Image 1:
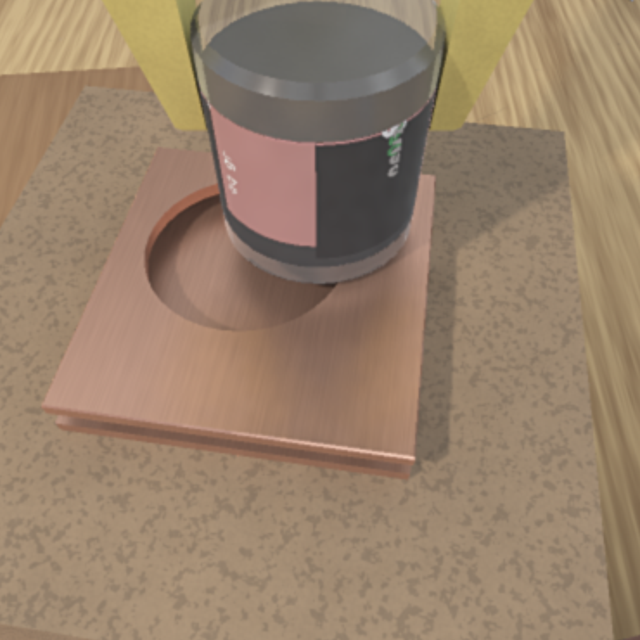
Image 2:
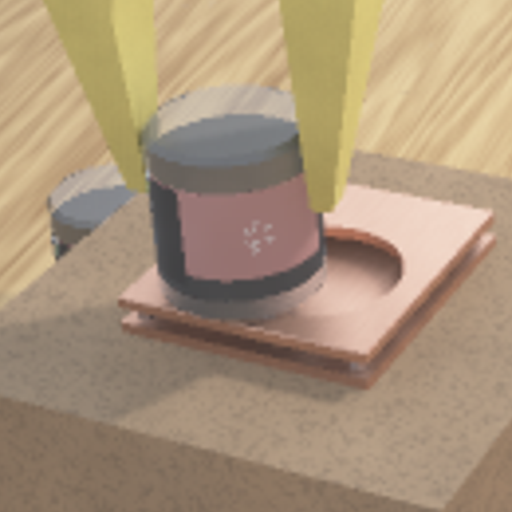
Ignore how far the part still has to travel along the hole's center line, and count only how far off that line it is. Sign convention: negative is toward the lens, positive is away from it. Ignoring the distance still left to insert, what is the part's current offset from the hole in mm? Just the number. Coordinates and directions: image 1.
9.4
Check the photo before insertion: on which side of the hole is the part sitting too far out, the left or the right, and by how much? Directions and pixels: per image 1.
The right, 19.2 mm
